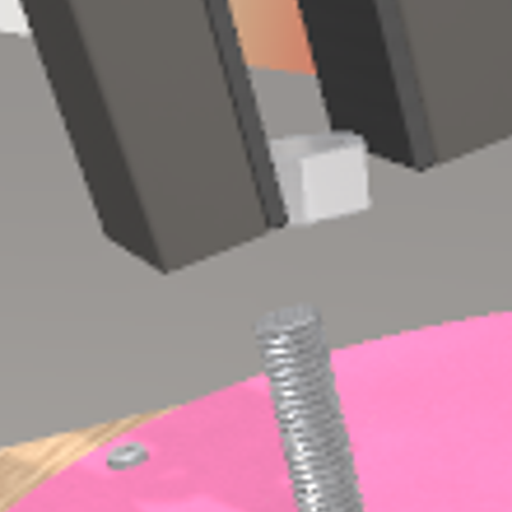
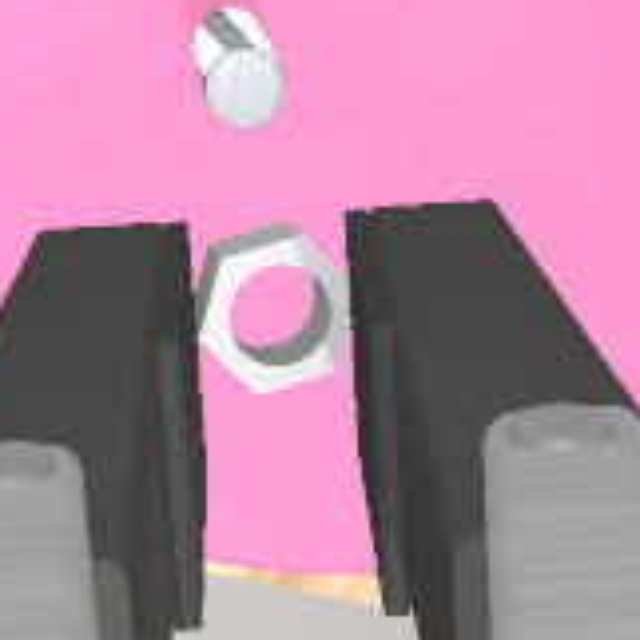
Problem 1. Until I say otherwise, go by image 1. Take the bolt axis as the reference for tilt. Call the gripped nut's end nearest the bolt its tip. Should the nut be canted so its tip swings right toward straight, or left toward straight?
Right

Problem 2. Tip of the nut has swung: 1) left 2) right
1

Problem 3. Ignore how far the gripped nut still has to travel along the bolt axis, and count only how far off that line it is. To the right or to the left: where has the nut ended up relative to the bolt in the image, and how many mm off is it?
To the right, 3 mm

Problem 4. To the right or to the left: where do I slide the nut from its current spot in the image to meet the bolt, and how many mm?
To the left, 3 mm

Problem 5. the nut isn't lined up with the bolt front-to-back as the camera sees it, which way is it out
forward, toward the camera
